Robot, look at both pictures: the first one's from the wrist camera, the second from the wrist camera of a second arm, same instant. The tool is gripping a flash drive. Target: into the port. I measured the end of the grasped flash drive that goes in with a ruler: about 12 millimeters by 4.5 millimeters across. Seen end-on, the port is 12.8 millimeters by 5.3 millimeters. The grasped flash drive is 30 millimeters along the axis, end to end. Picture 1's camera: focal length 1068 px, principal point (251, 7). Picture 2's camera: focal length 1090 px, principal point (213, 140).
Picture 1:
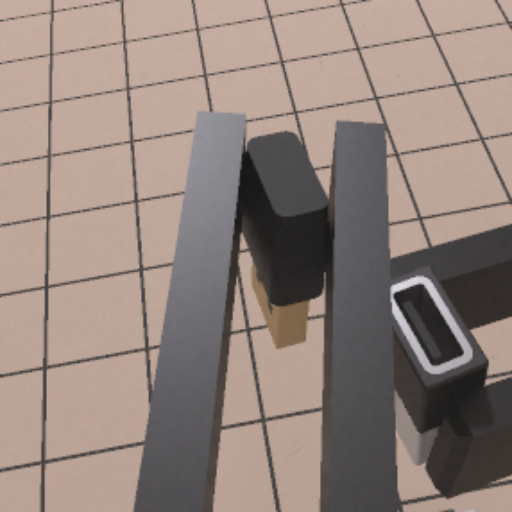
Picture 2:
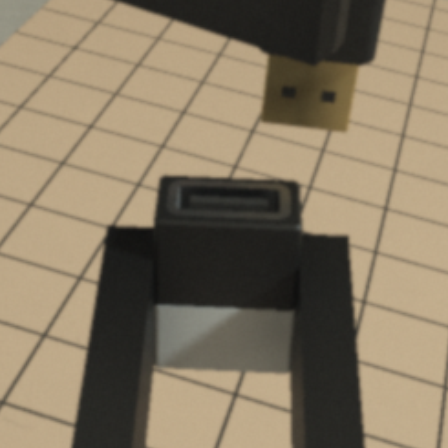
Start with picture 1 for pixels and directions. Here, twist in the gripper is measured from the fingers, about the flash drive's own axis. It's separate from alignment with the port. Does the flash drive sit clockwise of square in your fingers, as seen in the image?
No
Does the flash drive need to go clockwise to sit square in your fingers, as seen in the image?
Yes
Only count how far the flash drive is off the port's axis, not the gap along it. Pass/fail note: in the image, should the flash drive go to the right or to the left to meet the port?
To the right
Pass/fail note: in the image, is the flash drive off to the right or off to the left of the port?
Off to the left
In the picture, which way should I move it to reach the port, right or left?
right
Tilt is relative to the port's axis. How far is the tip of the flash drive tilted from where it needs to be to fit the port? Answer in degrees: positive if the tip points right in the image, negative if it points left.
-4°
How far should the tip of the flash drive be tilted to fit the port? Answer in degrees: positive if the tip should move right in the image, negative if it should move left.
+4°
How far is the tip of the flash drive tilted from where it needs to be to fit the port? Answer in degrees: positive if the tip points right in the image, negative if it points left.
-4°
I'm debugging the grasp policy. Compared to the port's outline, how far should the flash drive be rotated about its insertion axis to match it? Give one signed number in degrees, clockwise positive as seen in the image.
-4°
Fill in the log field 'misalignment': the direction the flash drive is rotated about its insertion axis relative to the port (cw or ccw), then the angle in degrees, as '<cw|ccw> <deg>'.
cw 4
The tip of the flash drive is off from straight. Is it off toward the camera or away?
toward
